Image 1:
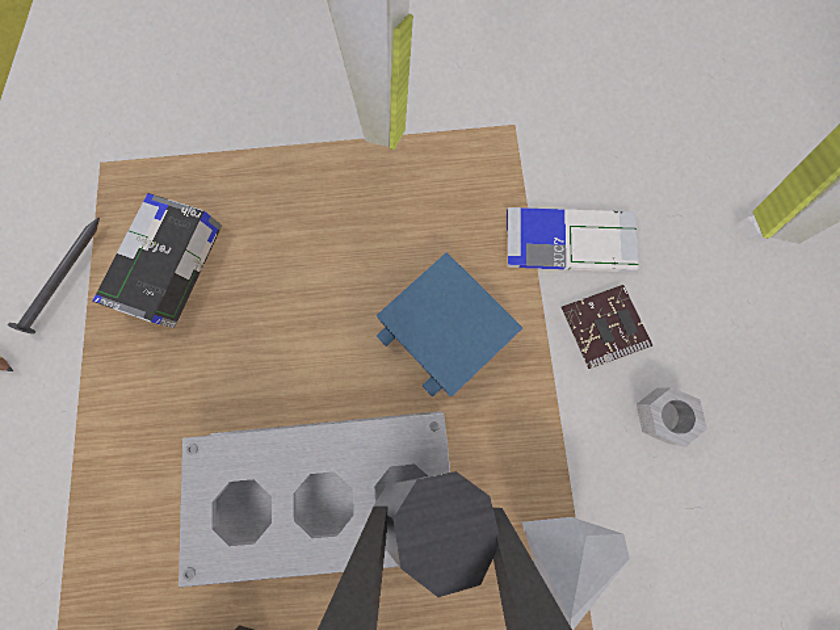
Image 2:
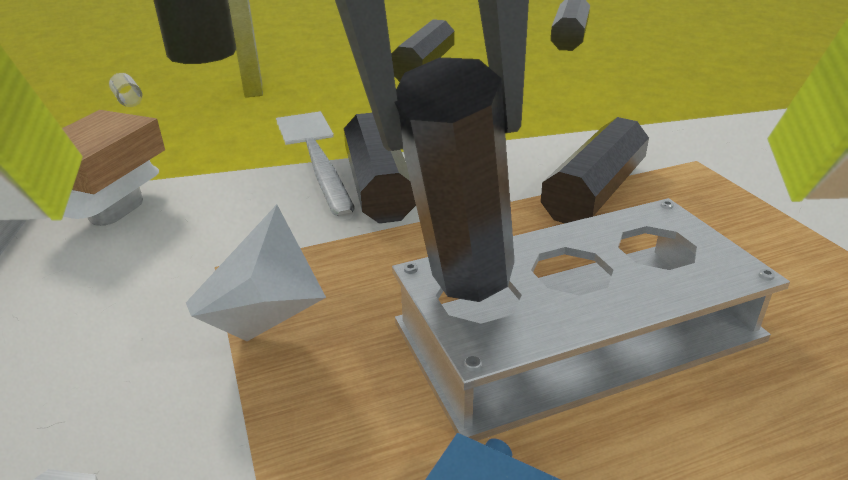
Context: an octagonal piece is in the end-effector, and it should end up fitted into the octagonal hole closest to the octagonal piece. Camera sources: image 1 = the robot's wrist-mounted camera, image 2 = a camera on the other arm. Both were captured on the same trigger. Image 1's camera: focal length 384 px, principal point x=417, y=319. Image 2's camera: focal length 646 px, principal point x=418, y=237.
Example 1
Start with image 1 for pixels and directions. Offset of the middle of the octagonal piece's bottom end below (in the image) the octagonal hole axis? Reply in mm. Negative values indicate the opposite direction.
6
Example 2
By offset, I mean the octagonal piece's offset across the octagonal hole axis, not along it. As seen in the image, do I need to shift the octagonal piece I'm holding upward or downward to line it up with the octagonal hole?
upward
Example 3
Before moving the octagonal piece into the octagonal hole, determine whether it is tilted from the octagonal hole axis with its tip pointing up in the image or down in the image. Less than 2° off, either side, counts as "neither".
down
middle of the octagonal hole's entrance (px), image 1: x=405, y=496
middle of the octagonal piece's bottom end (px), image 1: x=404, y=515
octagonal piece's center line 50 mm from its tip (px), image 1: x=427, y=523
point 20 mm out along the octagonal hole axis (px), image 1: x=402, y=509
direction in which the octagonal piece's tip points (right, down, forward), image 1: [-0.18, 0.41, 0.90]
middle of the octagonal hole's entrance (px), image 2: x=478, y=295
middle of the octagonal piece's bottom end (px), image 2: x=473, y=268
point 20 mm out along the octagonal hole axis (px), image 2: x=480, y=247
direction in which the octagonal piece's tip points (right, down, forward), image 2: [0.16, 0.65, 0.74]
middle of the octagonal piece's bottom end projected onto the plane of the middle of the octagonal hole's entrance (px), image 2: x=472, y=285
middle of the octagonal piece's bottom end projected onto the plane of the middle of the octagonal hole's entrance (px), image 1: x=405, y=510
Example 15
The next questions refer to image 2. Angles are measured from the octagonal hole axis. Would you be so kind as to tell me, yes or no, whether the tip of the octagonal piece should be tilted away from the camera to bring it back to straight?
No
